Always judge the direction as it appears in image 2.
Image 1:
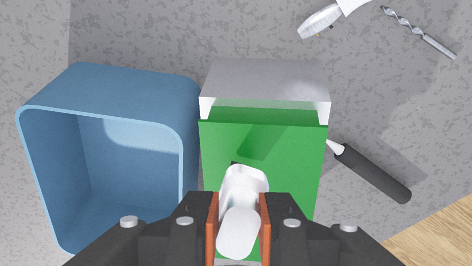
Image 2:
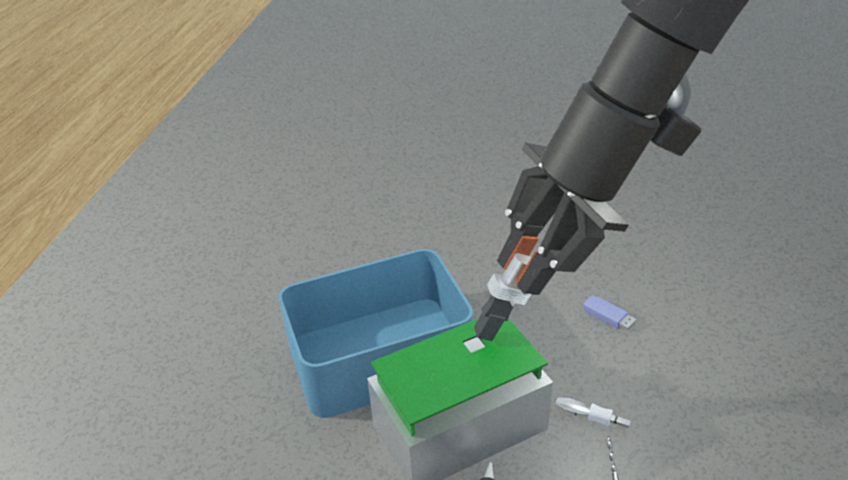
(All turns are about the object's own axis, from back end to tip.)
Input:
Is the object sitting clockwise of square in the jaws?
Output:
yes
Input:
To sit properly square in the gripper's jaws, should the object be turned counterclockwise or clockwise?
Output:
counterclockwise
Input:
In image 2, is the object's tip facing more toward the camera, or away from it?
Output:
away
